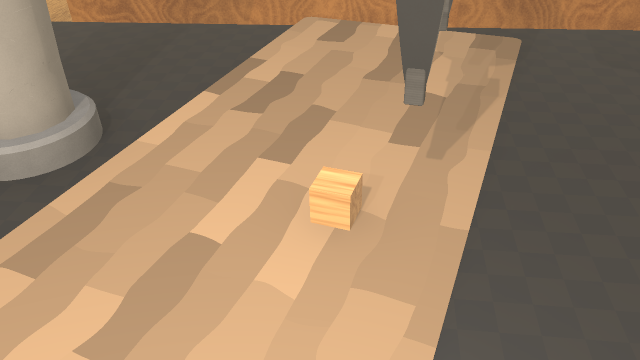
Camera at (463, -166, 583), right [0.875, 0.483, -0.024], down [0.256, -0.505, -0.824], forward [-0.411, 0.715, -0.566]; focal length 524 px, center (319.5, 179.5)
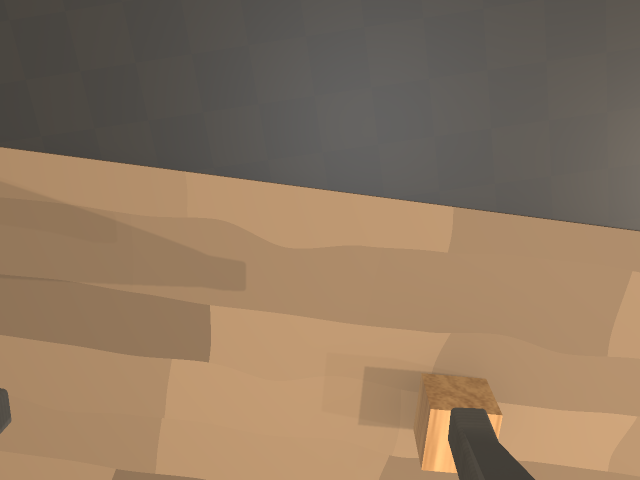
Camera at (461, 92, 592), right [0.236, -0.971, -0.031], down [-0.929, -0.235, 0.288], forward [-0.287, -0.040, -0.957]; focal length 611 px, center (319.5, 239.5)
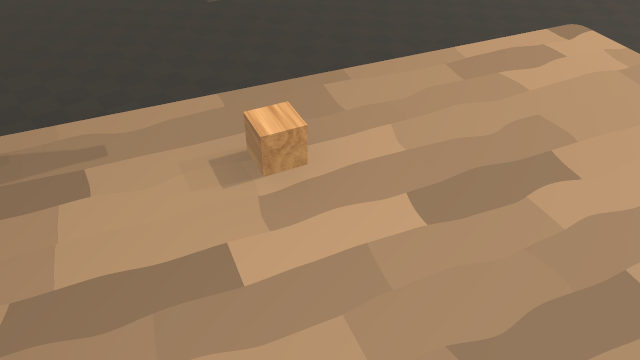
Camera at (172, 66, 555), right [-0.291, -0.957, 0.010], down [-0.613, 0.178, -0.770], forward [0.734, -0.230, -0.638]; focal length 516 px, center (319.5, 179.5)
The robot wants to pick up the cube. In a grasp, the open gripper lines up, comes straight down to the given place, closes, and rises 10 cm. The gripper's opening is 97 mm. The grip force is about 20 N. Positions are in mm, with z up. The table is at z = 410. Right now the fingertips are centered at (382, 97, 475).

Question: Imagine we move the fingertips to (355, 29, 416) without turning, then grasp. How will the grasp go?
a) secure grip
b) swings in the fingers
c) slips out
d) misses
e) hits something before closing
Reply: a

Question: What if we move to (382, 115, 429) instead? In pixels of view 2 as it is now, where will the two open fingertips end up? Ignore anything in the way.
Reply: (30, 306) and (361, 319)

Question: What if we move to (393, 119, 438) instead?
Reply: (2, 277) and (358, 290)
